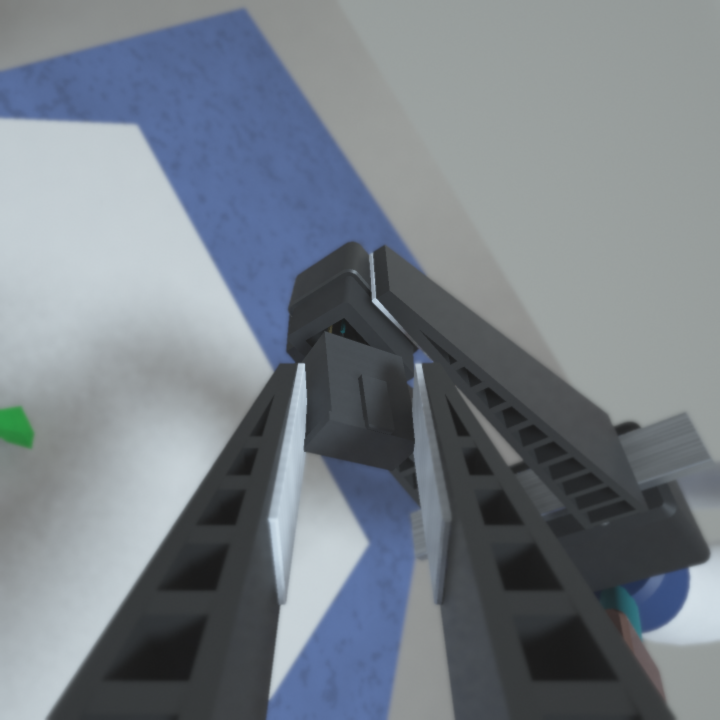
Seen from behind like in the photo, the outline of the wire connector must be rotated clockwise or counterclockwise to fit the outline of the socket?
clockwise

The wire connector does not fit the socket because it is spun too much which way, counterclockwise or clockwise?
counterclockwise

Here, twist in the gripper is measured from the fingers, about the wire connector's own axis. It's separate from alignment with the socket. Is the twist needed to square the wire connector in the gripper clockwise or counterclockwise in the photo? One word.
counterclockwise

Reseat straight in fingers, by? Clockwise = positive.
-31.1°

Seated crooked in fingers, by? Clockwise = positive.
+31.1°

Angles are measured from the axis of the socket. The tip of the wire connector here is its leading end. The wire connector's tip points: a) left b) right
a

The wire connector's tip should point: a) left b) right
b

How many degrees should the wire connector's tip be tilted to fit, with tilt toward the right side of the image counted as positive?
9.6°

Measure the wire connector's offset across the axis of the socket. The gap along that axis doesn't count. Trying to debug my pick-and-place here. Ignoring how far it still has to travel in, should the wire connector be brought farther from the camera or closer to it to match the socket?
Farther

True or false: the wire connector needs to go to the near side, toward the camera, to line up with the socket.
False

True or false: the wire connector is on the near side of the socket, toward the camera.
True

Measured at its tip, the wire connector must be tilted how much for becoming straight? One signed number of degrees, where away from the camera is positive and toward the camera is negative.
+7.0°

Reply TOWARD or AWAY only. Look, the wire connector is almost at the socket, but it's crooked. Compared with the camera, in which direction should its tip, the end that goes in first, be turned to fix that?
AWAY
